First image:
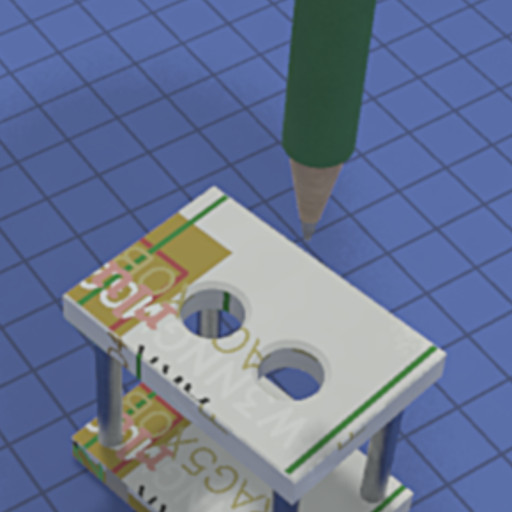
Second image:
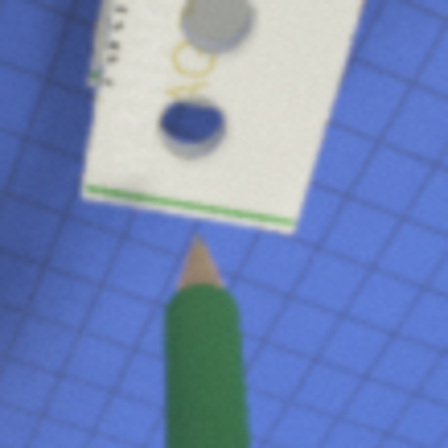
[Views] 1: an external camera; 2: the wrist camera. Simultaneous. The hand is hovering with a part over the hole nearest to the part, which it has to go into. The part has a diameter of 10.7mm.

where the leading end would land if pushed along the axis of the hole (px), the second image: (192, 131)
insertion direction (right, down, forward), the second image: [0.00, -0.71, 0.71]
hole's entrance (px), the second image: (191, 131)
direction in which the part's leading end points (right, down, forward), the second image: [0.00, -0.71, 0.71]
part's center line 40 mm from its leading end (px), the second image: (205, 402)

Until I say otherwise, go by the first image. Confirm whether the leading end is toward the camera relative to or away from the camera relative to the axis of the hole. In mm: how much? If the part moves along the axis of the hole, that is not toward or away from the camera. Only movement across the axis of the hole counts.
0.0 mm
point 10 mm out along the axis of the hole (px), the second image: (193, 160)
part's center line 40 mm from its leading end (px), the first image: (330, 38)
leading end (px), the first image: (307, 238)
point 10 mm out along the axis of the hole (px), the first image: (295, 333)
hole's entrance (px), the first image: (291, 370)
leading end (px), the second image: (197, 236)
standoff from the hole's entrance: 33.3 mm

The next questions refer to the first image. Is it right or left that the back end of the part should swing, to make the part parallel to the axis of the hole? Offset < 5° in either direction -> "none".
none
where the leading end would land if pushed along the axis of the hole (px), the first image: (291, 370)

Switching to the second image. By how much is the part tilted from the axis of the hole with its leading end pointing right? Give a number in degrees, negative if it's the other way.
0
